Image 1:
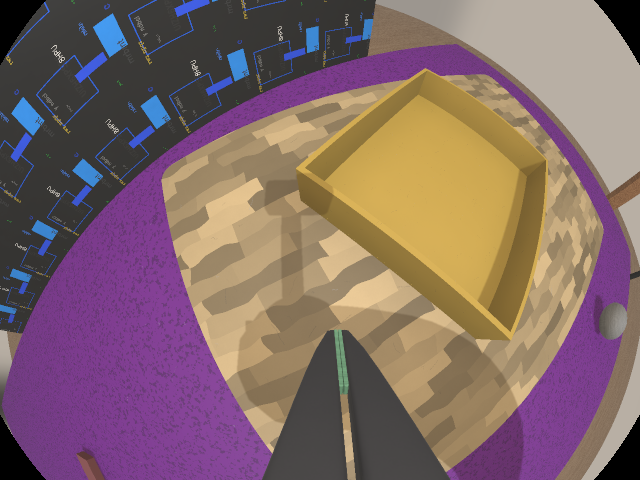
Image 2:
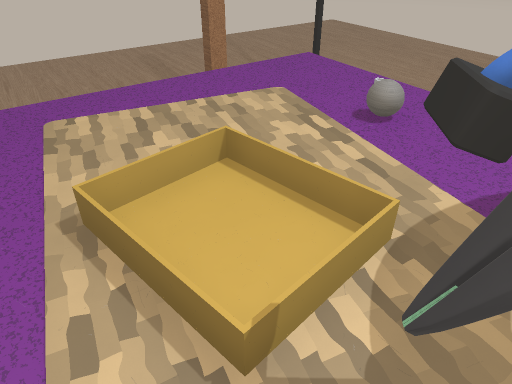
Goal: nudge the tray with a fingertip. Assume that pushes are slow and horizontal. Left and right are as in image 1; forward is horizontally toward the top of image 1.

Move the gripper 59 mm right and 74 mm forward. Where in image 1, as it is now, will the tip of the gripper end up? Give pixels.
[420, 214]

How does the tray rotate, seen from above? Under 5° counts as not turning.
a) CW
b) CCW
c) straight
c

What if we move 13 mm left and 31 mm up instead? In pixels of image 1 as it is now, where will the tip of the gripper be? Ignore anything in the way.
[313, 339]

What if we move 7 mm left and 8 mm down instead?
[325, 332]

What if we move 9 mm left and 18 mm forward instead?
[320, 302]
